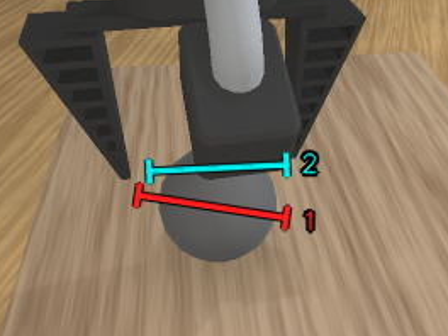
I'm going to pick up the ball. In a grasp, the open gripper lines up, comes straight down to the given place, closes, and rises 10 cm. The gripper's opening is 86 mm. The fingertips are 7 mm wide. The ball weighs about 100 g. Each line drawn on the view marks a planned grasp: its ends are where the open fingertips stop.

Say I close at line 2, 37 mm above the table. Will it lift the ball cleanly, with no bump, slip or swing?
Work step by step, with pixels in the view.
Open fingertips: (149, 171) and (286, 164)
Way in: clear.
The fingers overlap it by 19 mm from their tips.
They meet a corner or a slope.
That's too steep for friction to hold.
Answer: No
